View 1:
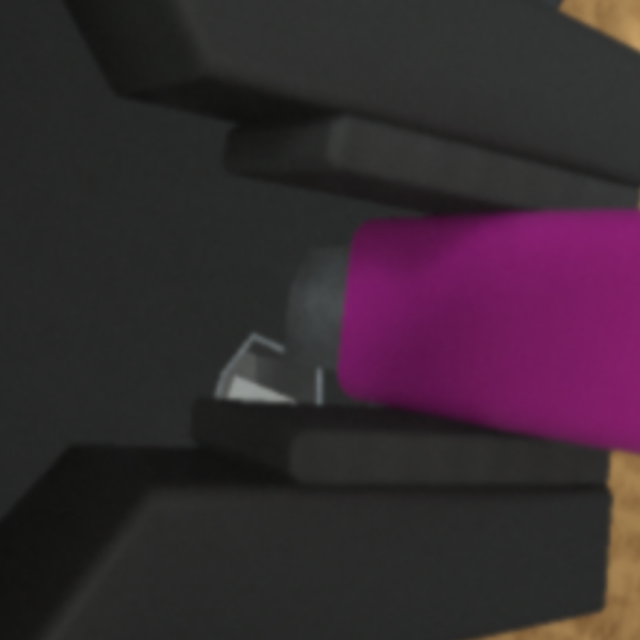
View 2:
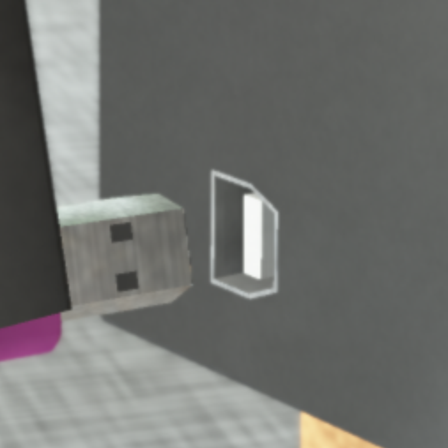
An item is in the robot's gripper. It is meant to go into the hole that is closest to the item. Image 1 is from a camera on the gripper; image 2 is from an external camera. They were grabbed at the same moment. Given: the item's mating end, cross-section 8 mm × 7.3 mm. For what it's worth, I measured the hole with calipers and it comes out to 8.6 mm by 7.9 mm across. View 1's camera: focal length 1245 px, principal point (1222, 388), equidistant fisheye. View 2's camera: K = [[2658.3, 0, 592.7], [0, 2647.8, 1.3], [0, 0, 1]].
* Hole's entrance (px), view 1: (268, 405)
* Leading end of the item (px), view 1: (338, 309)
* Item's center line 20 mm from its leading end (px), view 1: (493, 321)
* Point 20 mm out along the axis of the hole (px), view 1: (397, 439)
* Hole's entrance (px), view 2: (244, 238)
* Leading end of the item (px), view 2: (162, 247)
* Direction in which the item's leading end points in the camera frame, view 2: [0.72, -0.07, 0.69]
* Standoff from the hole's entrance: 12.5 mm
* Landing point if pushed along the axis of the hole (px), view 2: (297, 219)
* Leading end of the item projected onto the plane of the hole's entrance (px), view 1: (264, 300)

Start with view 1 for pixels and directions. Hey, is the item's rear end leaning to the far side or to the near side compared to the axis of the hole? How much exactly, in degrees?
Near side, 2°

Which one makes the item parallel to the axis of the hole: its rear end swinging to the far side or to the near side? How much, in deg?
Far side, 2°

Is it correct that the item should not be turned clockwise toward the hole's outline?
No

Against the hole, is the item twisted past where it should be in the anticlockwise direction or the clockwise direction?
anticlockwise

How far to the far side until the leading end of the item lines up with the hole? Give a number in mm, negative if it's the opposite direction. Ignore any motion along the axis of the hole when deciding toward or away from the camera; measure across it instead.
1.9

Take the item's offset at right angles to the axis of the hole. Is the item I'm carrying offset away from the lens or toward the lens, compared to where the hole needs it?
It's offset toward the lens.

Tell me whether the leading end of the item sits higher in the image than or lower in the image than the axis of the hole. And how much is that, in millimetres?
Higher, 7.3 mm

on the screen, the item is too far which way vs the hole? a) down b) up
b

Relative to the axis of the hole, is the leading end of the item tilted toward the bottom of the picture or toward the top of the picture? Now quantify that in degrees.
Down, 1°
